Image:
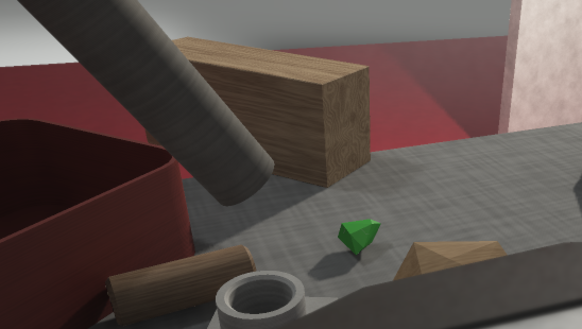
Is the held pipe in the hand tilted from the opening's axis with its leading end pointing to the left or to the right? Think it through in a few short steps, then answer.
Leading end at (245, 180)
50 mm back along its center line: (133, 58)
If it were straight, that would be at (225, 25)
The difference has a component of 96.7 px to the left
At about 3.7 px/mm, that's 96.7 / 3.7 = 26.1 mm
Its top leans asin(26.1 / 50) = 31° that way, so its leading end points to the right
Answer: right

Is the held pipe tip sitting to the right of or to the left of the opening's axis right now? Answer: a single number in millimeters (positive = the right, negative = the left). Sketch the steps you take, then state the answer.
Leading end at (245, 180), opening at (260, 293)
Gap along the axis ≈ 46.3 mm
Pushed straight in, it lands at (260, 293)
Its miss has a component of 0.0 px to the left
Scale that way ≈ 2.75 px/mm
Offset = 0.0 / 2.75 = 0.0 mm
Answer: 0.0

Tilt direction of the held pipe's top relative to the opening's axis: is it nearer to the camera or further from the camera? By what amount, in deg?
nearer, 6°
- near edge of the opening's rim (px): (262, 311)
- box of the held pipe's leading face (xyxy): [218, 156, 274, 206]
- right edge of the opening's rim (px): (292, 289)
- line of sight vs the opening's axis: 56°
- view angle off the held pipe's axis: 65°
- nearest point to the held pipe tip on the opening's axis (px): (246, 180)
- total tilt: 32°
